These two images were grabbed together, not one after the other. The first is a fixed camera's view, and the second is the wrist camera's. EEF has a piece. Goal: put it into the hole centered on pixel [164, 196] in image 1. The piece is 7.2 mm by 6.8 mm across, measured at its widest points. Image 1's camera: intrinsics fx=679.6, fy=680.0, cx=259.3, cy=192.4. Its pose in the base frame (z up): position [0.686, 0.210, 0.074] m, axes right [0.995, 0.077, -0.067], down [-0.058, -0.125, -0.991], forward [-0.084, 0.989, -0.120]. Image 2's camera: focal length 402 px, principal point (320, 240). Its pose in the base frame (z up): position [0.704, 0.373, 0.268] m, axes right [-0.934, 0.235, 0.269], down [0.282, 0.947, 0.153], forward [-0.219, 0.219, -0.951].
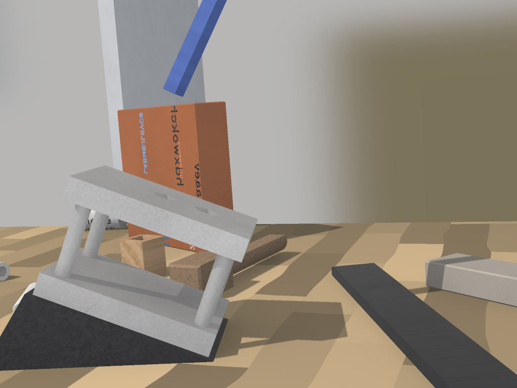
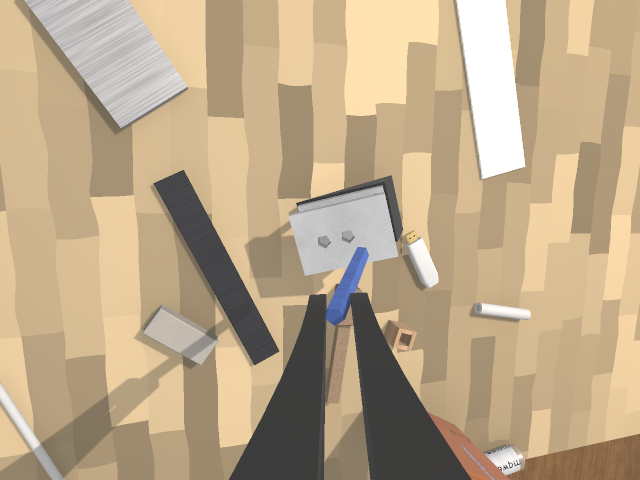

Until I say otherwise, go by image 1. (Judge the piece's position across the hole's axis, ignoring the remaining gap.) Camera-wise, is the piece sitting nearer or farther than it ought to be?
farther
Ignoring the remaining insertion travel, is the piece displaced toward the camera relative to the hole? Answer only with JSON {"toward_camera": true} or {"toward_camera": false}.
{"toward_camera": false}
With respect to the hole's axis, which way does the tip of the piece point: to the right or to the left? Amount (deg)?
left, 6 degrees
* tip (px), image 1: (172, 92)
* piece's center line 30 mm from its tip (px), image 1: (211, 5)
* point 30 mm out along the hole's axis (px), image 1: (193, 108)
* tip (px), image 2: (361, 252)
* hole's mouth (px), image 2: (347, 236)
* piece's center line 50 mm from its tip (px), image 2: (345, 290)
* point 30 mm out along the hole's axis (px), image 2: (344, 250)
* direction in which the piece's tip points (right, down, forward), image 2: [0.23, -0.27, 0.94]
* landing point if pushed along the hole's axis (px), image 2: (362, 236)
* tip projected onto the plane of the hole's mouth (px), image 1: (141, 187)
